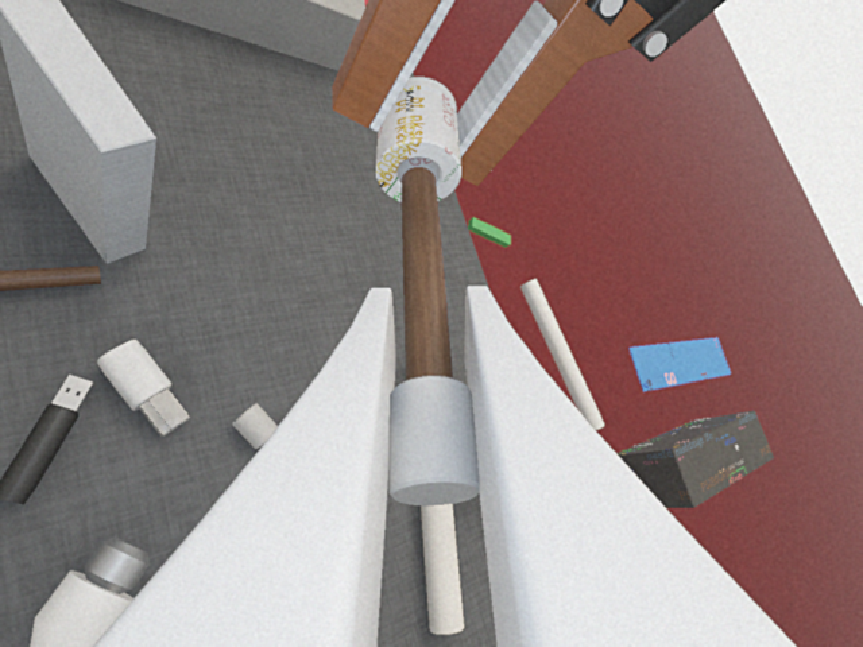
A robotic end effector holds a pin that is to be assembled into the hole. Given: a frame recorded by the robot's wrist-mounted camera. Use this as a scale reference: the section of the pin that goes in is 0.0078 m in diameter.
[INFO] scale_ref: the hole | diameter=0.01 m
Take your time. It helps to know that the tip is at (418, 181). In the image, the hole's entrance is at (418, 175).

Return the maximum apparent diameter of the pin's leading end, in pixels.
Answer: 35
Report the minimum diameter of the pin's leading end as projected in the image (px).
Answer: 28
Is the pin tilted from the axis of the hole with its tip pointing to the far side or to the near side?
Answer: Far side
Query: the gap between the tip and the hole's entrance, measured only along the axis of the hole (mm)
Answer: 4.7
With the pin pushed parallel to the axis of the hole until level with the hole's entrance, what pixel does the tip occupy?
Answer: (418, 166)
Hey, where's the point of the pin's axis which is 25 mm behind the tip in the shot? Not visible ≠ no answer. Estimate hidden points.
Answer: (423, 267)
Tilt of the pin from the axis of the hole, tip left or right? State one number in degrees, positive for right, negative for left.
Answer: -2
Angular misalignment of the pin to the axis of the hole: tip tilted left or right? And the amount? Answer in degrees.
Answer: 2 degrees left
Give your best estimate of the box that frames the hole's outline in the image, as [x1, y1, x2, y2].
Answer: [397, 158, 440, 191]
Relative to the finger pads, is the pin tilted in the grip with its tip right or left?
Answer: Left
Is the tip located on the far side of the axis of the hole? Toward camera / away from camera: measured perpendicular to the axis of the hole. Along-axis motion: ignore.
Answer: No
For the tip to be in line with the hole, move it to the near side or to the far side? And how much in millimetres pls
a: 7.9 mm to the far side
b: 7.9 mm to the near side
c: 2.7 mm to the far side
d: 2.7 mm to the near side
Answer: c
